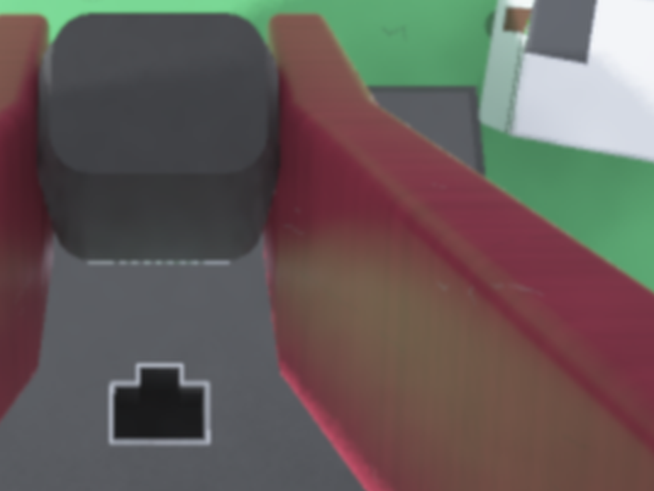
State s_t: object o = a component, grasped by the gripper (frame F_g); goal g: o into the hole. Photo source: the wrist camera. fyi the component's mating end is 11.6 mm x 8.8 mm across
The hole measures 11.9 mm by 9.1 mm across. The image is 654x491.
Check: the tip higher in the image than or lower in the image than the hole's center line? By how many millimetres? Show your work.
Tip at [158, 223], hole at [159, 412]
Gap along the axis ≈ 79.6 mm
Pushed straight in, it lands at [154, 409]
Its miss has a component of 3.5 px up in the image
Scale that way ≈ 8.24 px/mm
Offset = 3.5 / 8.24 = 0.4 mm
So: 0.4 mm higher
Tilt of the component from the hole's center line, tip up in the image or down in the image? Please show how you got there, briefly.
Tip at [158, 223]
30 mm back along its center line: [158, 127]
If it were straight, that would be at [161, 92]
The difference has a component of 34.9 px down in the image
At about 14.16 px/mm, that's 34.9 / 14.16 = 2.5 mm
Its tail end leans asin(2.5 / 30) = 5° that way, so its tip points up in the image
So: up
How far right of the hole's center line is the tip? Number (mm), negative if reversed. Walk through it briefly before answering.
Tip at [158, 223], hole at [159, 412]
Gap along the axis ≈ 79.6 mm
Pushed straight in, it lands at [154, 409]
Its miss has a component of 4.9 px left
Scale that way ≈ 7.91 px/mm
Offset = 4.9 / 7.91 = 0.6 mm
So: -0.6
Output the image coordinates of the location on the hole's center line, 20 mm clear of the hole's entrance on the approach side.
[160, 379]
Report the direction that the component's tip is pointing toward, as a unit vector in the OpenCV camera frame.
[0.00, 0.42, 0.91]
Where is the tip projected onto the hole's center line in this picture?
[166, 228]
